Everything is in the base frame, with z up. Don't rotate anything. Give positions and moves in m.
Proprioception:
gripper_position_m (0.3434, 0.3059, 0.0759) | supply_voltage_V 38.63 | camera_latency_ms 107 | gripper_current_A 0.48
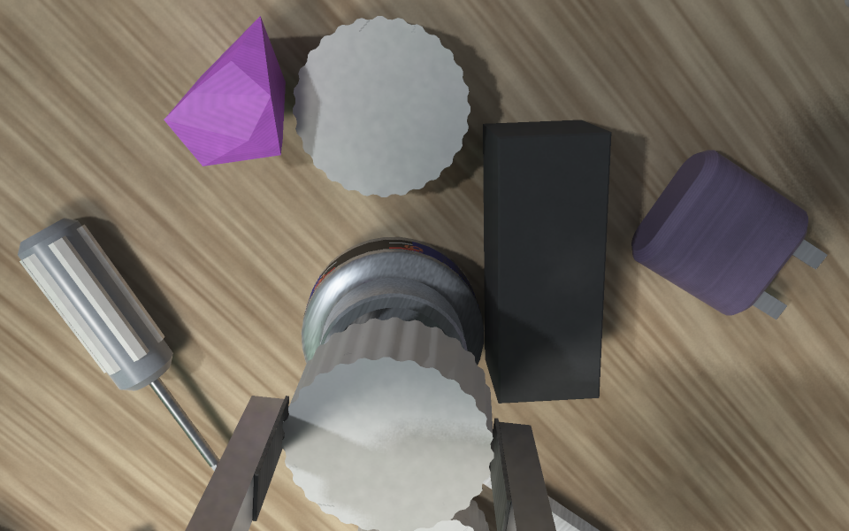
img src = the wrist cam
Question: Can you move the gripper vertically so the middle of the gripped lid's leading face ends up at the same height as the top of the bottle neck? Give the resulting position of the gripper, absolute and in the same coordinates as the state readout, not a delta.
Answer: (0.3434, 0.3059, 0.0515)
